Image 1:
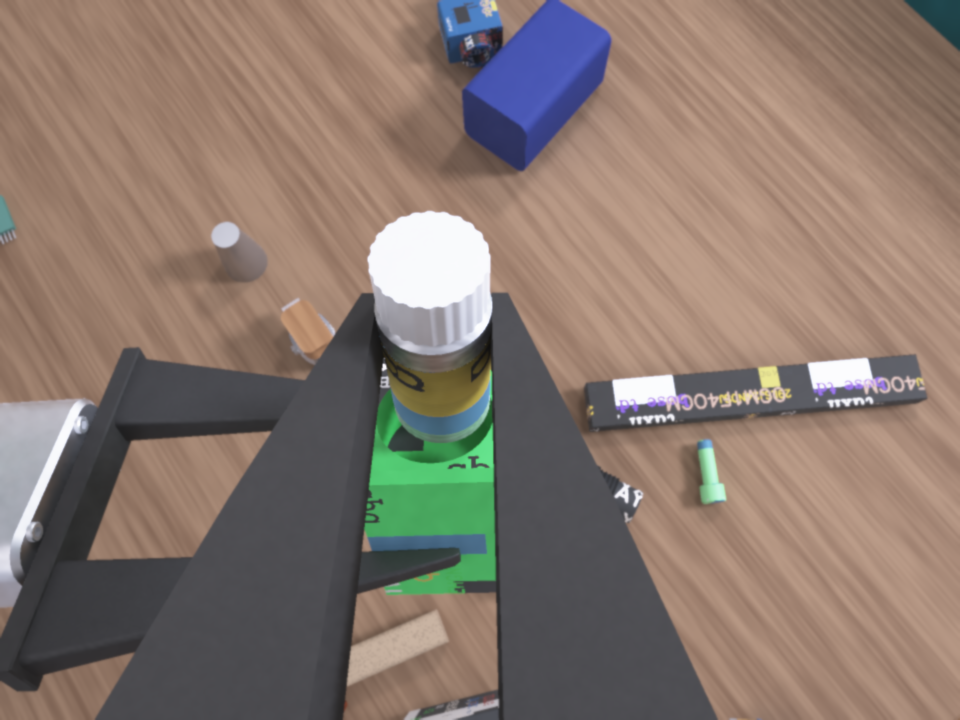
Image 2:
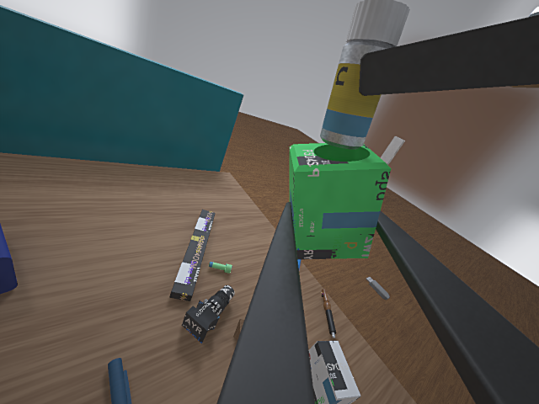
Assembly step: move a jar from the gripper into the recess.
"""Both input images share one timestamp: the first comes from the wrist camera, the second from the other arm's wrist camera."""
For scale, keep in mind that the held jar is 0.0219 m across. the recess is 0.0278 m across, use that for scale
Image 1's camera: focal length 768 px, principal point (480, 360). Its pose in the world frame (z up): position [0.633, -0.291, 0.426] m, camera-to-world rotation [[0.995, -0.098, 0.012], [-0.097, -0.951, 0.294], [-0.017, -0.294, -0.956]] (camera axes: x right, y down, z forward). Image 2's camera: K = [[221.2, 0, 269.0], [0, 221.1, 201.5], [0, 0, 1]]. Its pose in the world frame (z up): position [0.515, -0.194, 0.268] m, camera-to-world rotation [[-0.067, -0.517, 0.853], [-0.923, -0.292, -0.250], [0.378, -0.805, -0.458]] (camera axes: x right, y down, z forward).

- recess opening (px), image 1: (434, 414)
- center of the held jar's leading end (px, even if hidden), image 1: (442, 403)
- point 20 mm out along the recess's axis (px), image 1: (425, 357)
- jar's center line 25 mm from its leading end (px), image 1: (437, 347)
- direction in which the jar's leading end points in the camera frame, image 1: [0.00, 0.50, 0.86]
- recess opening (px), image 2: (341, 151)
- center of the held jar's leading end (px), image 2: (339, 144)
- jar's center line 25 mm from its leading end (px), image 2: (356, 90)
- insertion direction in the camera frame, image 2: [0.04, 0.85, 0.52]
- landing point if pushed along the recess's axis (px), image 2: (339, 150)
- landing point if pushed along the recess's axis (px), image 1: (443, 412)
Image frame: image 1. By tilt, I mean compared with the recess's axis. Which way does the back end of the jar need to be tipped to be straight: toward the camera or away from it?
The back end needs to be tipped away from the camera.
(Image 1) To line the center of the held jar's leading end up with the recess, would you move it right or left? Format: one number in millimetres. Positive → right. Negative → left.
-2.1
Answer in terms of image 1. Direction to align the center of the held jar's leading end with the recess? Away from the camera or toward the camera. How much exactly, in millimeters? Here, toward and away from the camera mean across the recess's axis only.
0.1 mm toward
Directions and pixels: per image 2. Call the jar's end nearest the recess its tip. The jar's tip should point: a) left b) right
b
